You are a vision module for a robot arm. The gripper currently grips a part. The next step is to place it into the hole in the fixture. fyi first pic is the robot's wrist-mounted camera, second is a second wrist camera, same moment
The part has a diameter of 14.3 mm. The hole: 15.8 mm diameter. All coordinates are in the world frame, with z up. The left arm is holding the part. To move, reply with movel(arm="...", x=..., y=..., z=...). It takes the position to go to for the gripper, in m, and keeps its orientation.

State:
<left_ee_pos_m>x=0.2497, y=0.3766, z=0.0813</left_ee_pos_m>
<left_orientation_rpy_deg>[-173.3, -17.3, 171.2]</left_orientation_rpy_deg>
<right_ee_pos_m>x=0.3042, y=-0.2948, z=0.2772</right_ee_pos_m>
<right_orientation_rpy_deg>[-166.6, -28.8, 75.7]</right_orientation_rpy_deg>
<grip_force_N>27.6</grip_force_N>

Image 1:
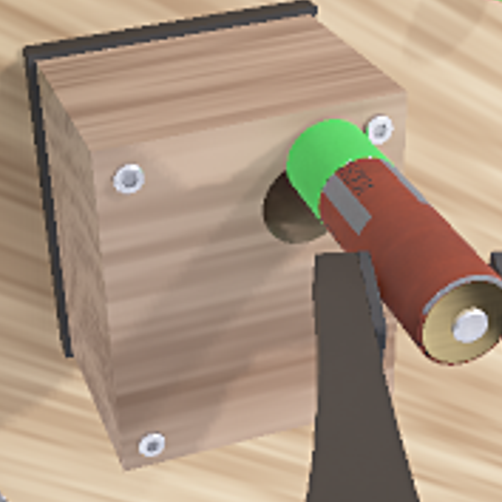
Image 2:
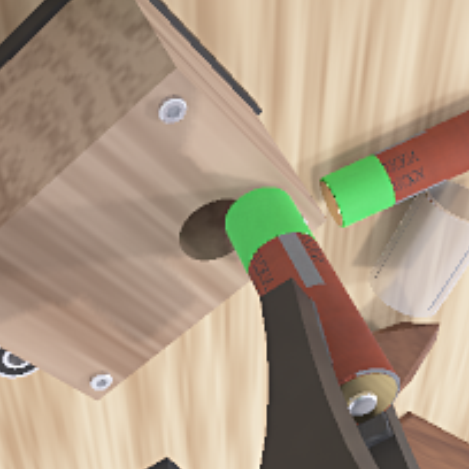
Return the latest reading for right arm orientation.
[-166.6, -28.8, 75.7]

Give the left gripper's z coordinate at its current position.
0.0813

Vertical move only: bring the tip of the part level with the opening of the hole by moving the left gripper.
movel(arm="left", x=0.2497, y=0.3766, z=0.0805)
